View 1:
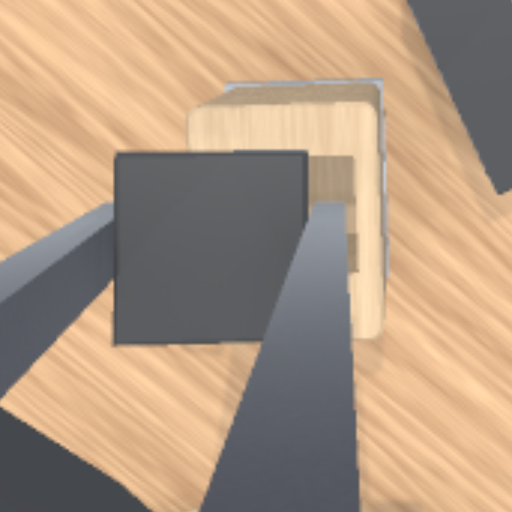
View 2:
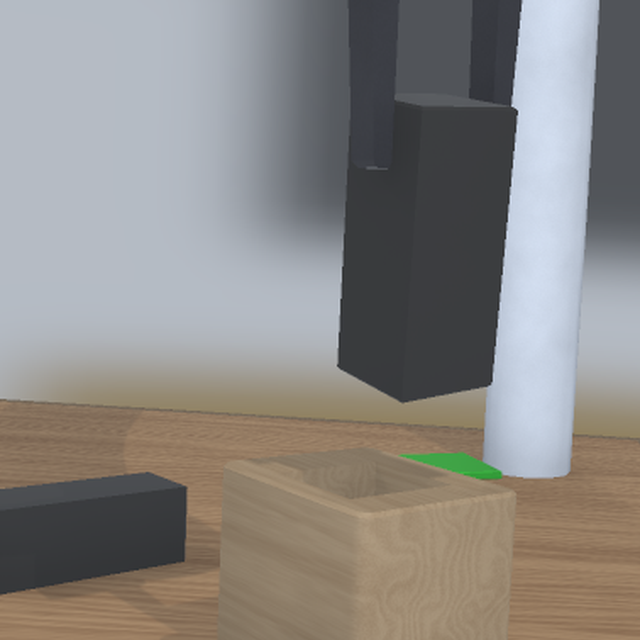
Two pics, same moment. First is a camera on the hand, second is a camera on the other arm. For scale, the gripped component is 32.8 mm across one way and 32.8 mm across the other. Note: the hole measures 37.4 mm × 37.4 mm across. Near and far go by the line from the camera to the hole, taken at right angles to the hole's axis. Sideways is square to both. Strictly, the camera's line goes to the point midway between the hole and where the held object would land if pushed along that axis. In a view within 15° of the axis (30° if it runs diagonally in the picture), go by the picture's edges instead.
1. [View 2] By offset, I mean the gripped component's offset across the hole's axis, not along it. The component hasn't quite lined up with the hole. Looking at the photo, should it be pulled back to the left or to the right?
It should be pulled back to the left.
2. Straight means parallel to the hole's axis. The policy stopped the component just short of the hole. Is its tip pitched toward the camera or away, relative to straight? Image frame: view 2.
Its tip is pitched away from the camera.
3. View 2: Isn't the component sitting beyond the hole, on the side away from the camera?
No
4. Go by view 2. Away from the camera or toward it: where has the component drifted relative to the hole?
Toward it
